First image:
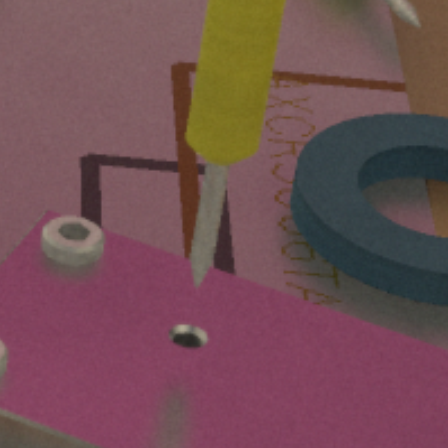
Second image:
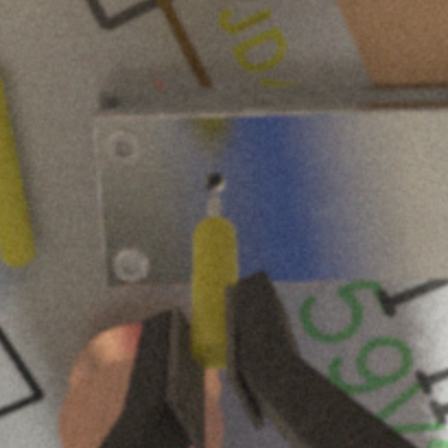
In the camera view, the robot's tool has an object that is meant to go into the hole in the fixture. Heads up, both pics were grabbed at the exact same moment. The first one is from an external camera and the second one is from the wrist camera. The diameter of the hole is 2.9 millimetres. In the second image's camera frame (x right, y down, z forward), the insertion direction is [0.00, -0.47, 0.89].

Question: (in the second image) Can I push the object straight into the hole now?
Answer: Yes. It's lined up and straight, so guide it straight in.
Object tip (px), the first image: (196, 286)
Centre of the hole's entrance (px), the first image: (188, 336)
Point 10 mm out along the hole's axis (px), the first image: (201, 258)
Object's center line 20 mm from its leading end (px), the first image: (225, 124)
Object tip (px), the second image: (214, 193)
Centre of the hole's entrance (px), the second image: (214, 182)
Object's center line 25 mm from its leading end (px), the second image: (215, 253)
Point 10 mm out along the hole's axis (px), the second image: (215, 203)
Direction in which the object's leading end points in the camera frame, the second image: [0.00, -0.47, 0.89]
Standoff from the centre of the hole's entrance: 6.3 mm
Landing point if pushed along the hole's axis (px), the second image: (214, 180)
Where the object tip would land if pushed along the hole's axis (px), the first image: (188, 334)
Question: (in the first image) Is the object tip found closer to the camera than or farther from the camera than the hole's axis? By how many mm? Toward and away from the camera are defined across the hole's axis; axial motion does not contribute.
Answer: 0.3 mm farther
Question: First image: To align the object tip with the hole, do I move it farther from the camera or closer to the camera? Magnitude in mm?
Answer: 0.3 mm closer
